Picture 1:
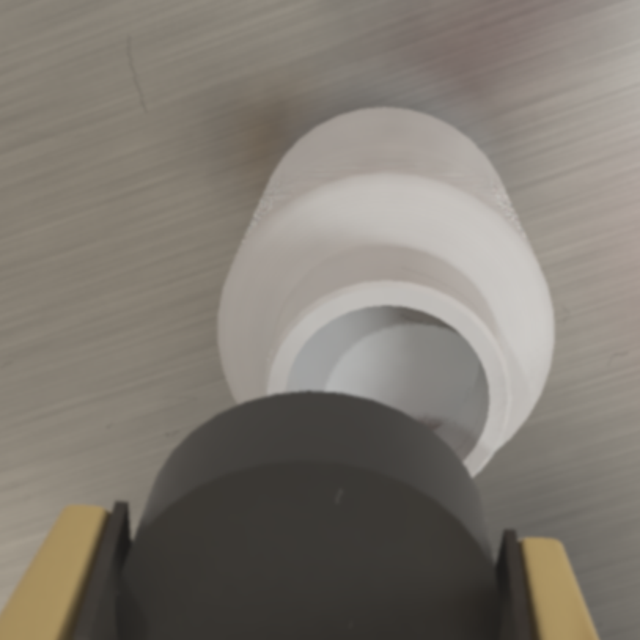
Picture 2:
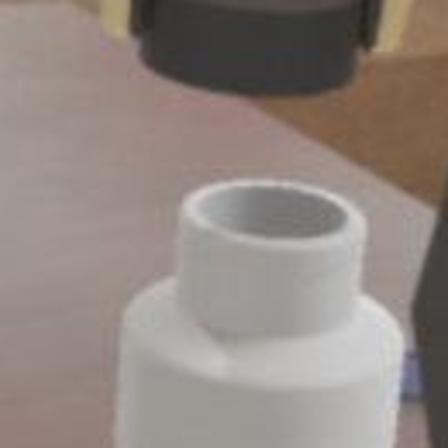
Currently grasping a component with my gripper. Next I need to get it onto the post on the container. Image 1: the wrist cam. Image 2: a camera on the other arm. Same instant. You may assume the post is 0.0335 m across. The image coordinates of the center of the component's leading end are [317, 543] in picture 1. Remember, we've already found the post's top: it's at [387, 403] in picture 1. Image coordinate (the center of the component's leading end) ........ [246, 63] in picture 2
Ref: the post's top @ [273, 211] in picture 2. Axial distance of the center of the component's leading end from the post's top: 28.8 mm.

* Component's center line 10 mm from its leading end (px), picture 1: [313, 597]
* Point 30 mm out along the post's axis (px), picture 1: [388, 516]
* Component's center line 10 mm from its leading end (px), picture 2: [252, 7]
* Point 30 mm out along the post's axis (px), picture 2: [286, 51]
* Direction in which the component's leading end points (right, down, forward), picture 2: [-0.09, 0.95, 0.29]
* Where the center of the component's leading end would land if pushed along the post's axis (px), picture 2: [234, 219]
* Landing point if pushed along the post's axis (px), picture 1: [329, 430]

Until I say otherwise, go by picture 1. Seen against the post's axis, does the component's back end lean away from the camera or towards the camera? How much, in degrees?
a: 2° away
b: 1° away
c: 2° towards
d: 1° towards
a

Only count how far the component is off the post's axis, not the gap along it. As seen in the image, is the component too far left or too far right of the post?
Too far left

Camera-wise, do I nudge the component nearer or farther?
nearer

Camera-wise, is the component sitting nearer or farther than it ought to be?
farther

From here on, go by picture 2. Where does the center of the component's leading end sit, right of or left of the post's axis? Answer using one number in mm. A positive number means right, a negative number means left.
-6.7

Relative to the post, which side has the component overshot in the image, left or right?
Left
